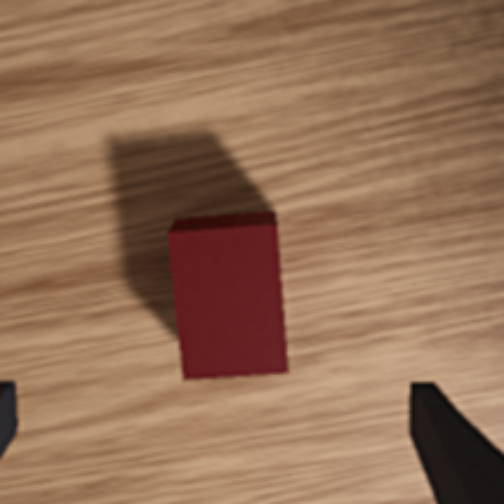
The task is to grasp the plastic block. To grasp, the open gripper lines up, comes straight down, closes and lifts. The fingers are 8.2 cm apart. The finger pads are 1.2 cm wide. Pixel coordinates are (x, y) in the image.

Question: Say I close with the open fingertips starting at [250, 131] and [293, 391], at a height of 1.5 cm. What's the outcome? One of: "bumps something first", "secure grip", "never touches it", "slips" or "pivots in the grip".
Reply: secure grip
